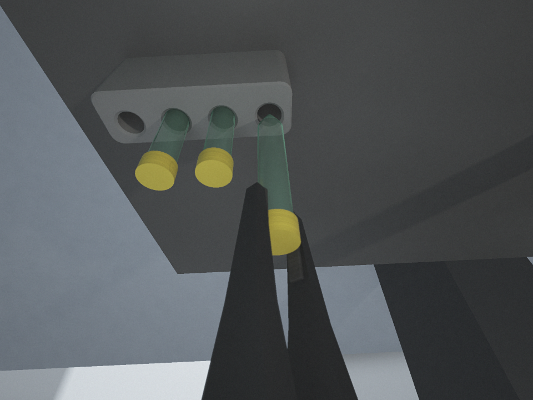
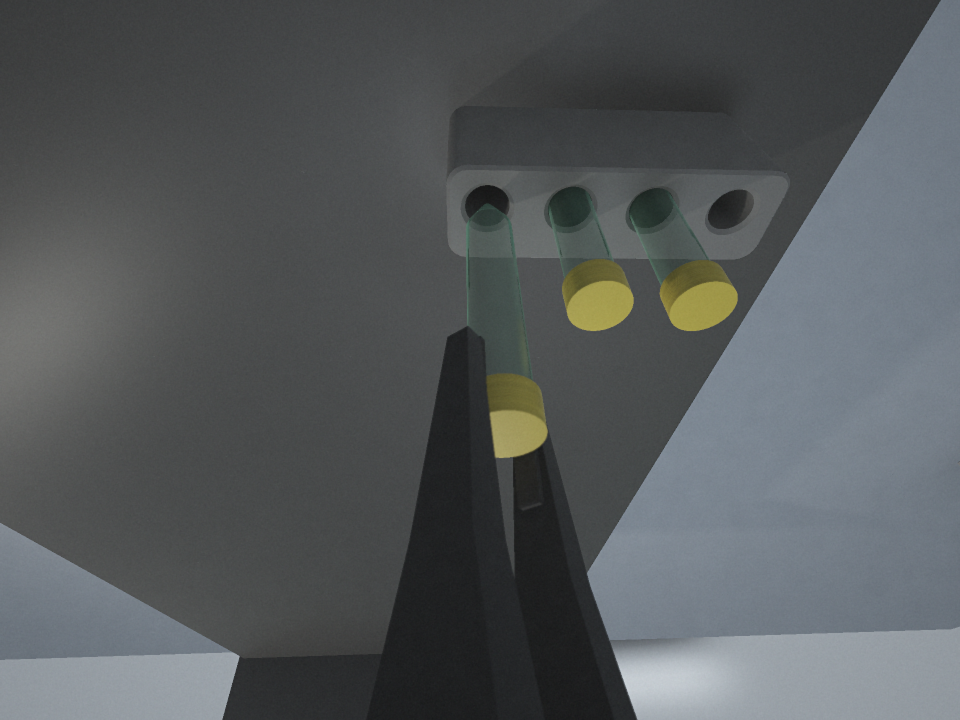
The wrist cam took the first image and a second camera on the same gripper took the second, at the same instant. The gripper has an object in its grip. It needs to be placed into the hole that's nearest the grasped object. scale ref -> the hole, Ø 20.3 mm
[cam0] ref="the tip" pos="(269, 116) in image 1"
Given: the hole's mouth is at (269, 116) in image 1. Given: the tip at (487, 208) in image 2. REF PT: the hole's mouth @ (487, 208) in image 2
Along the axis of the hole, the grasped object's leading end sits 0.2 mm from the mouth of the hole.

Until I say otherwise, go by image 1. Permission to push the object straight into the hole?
Yes. It's lined up and straight, so slide it straight in.
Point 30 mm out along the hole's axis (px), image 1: (270, 138)
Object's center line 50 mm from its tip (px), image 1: (271, 155)
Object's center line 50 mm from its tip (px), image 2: (492, 277)
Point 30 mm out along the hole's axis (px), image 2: (490, 246)
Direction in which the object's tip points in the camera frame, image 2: [-0.04, -0.74, 0.67]
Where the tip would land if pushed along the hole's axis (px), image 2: (487, 208)
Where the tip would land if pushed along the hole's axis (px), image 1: (269, 116)
